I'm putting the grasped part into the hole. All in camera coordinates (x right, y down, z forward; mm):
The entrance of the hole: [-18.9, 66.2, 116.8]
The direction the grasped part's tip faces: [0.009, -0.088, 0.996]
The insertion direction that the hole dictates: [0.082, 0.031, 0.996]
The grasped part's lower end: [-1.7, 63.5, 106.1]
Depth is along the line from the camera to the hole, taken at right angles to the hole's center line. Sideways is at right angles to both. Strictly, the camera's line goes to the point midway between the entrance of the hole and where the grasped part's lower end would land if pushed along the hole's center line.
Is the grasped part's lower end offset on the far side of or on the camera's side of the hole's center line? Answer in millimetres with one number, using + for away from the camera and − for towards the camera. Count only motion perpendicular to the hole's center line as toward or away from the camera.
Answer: -7.6
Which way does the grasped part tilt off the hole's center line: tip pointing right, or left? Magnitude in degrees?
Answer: left, 6.0°
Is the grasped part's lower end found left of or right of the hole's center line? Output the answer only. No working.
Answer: right
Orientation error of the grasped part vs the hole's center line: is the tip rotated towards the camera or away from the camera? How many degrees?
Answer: towards, 5.3°
